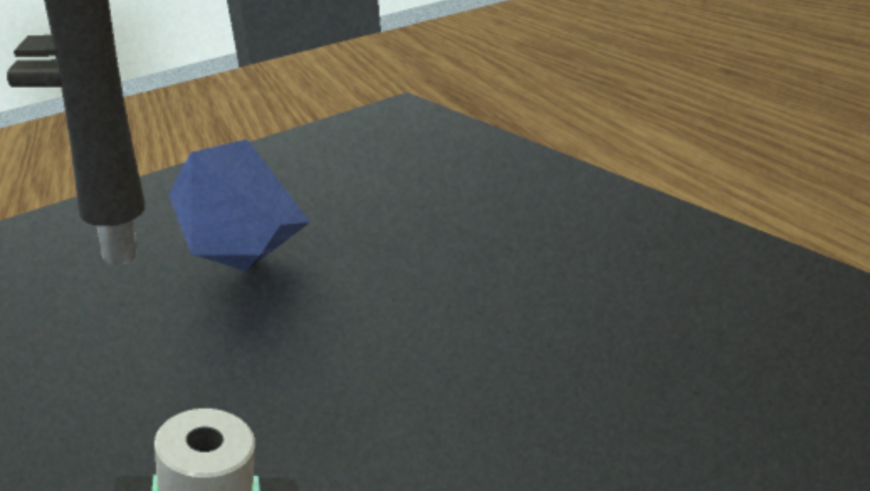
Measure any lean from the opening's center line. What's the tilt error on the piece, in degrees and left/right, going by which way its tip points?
4° right

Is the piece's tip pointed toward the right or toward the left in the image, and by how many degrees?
Toward the right, 4°

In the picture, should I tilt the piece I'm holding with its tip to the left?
Yes

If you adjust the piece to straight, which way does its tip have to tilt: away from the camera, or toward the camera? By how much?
Toward the camera, 6 degrees

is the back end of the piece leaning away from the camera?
no

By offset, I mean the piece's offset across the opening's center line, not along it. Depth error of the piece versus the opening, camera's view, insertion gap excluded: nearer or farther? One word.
farther

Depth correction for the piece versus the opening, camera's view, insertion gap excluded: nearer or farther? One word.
nearer

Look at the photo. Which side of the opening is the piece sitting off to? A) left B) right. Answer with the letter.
A

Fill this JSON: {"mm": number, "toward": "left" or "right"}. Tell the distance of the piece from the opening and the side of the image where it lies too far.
{"mm": 9.7, "toward": "left"}

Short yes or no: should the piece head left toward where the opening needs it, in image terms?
No
